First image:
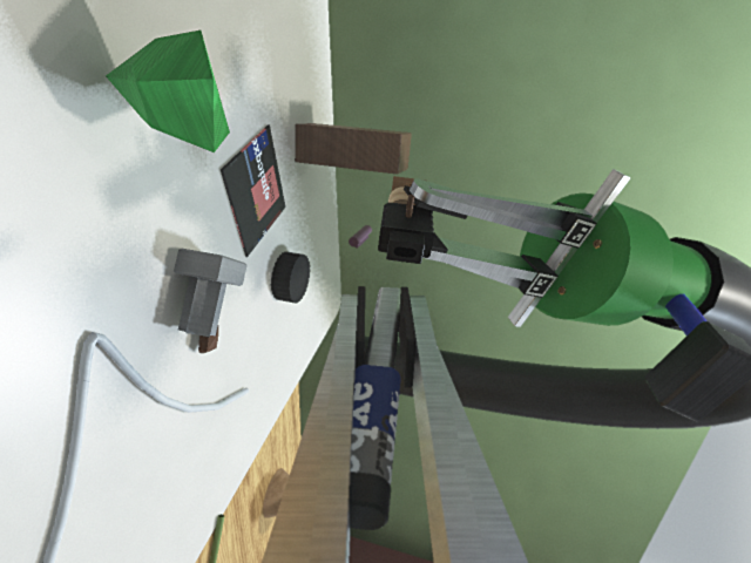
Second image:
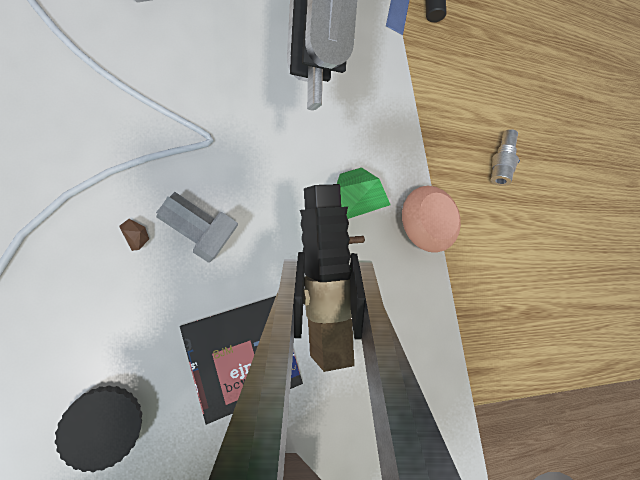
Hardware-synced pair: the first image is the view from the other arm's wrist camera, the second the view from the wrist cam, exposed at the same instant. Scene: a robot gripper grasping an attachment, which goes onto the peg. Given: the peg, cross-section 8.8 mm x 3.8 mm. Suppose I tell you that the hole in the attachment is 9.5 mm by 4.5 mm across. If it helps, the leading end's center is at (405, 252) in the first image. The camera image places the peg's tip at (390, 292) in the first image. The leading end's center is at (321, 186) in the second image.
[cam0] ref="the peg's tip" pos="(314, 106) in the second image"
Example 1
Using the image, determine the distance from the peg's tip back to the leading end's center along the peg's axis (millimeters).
30.7 mm
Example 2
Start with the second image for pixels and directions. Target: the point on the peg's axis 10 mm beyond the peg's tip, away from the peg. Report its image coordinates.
(313, 132)
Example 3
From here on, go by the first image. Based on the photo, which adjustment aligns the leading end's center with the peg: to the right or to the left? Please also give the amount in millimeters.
Left, 3.2 mm
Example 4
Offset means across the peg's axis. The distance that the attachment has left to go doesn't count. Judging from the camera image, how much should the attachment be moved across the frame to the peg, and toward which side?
3.2 mm toward the left
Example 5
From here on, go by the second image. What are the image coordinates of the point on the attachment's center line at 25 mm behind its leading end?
(325, 251)
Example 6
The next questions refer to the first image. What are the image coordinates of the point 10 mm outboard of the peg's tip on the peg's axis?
(393, 279)
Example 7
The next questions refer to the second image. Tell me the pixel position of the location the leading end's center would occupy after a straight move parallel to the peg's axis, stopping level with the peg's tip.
(323, 104)
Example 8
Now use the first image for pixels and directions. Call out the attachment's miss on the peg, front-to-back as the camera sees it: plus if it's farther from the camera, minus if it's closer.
-2.4 mm
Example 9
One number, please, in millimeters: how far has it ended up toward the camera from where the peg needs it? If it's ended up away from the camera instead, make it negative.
+2.4 mm
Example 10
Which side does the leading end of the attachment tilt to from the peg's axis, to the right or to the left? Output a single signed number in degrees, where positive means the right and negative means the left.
2
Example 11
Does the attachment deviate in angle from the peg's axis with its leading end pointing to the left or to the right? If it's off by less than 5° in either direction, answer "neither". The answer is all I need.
neither
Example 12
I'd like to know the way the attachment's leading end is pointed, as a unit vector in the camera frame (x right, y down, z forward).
[-0.08, 0.56, -0.82]
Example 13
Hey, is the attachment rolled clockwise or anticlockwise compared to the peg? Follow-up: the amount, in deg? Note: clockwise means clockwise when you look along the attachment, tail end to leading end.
Anticlockwise, 5°
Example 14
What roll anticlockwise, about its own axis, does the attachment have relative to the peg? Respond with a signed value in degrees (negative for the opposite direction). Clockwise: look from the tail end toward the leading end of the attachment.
5
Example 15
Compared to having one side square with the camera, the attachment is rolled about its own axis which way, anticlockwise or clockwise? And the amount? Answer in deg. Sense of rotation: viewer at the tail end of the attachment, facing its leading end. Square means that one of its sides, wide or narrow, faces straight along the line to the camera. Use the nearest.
Anticlockwise, 5°
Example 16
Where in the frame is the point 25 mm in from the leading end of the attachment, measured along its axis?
(406, 224)
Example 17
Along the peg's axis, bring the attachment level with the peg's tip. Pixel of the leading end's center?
(400, 287)
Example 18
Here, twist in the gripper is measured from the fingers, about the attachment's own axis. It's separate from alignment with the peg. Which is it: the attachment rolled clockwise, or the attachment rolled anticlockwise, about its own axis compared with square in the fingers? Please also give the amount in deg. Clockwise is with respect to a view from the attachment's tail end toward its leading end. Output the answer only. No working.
Clockwise, 17°
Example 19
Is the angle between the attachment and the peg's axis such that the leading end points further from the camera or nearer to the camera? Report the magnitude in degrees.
Further, 6°
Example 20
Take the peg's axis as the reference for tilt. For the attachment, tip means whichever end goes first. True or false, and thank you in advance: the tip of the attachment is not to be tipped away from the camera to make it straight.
True
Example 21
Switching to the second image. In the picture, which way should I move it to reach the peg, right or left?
left
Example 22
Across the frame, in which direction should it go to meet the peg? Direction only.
left
